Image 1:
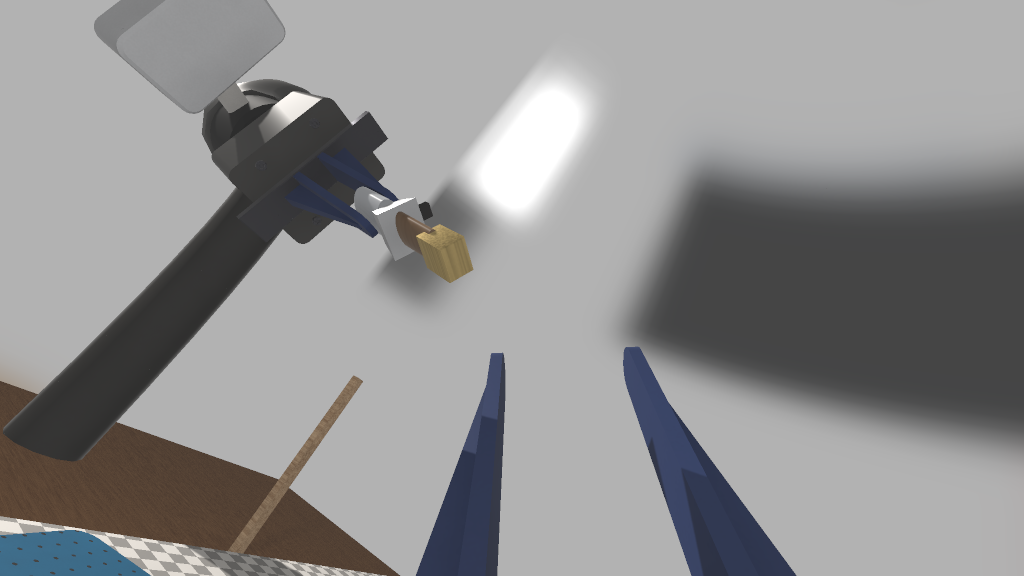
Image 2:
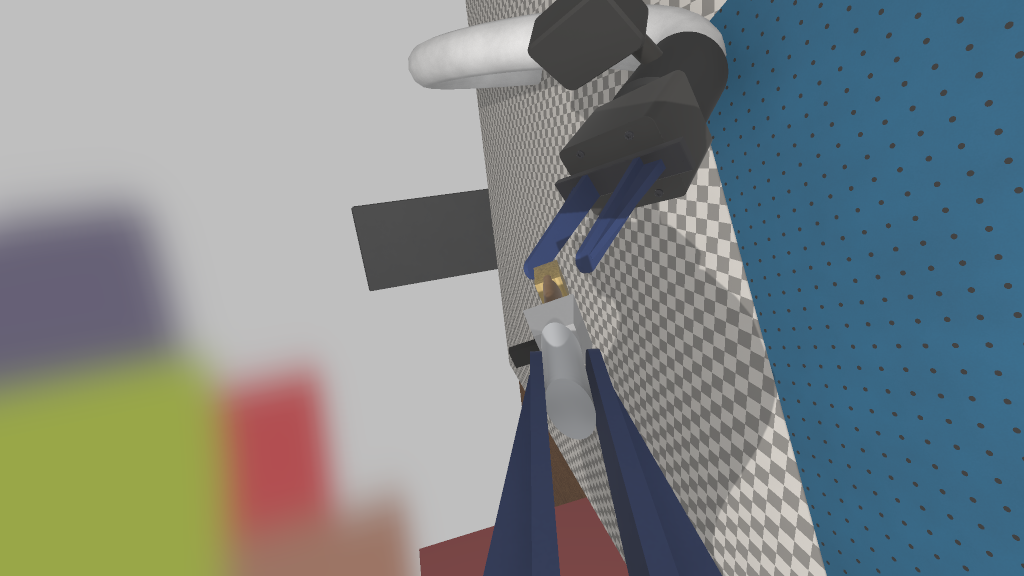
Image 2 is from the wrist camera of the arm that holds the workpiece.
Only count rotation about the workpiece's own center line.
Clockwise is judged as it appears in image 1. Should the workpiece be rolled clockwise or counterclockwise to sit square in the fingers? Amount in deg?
18° counterclockwise
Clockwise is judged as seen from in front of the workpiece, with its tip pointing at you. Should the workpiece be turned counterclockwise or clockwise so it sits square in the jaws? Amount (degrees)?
18° counterclockwise
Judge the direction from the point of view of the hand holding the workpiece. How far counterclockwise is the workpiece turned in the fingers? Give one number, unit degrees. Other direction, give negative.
18
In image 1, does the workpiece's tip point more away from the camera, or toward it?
toward
